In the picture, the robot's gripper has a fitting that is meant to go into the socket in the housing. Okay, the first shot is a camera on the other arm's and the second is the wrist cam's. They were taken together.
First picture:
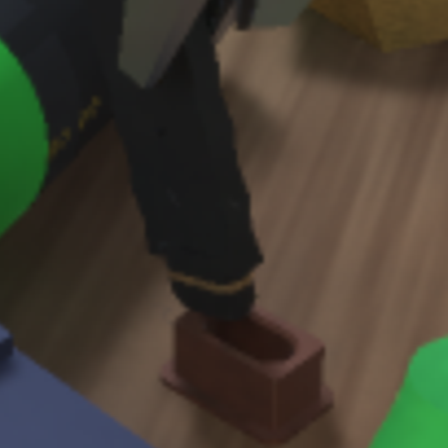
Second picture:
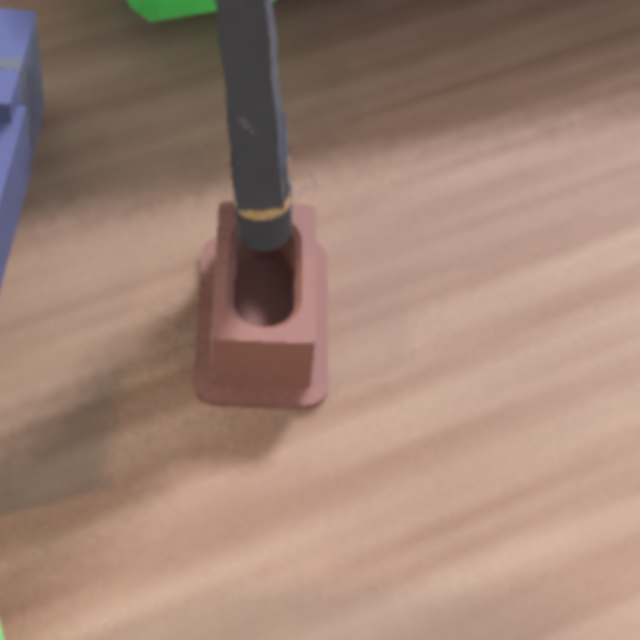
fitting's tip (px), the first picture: x=216, y=304
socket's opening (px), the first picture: x=249, y=332
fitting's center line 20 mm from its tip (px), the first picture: x=189, y=190
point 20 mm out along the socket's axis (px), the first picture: x=255, y=219
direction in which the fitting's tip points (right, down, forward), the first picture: [0.23, 0.89, 0.39]
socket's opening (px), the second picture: x=265, y=269
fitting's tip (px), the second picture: x=266, y=216
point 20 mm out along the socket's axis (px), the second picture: x=271, y=158
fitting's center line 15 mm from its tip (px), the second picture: x=256, y=115
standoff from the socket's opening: 1.9 mm
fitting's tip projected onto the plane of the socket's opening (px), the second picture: x=265, y=226
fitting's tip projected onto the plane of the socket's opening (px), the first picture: x=216, y=314
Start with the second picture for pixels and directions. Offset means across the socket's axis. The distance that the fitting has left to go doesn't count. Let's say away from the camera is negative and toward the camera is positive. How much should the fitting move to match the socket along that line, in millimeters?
+6.2 mm
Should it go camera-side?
Yes.
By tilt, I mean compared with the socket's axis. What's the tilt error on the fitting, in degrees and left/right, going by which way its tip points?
7° right
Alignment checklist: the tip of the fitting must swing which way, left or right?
left
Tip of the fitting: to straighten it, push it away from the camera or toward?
Away
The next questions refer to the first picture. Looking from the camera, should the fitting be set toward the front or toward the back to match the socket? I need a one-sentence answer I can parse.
It should be set toward the front.
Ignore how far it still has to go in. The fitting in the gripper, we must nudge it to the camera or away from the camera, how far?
To the camera, 3.8 mm.
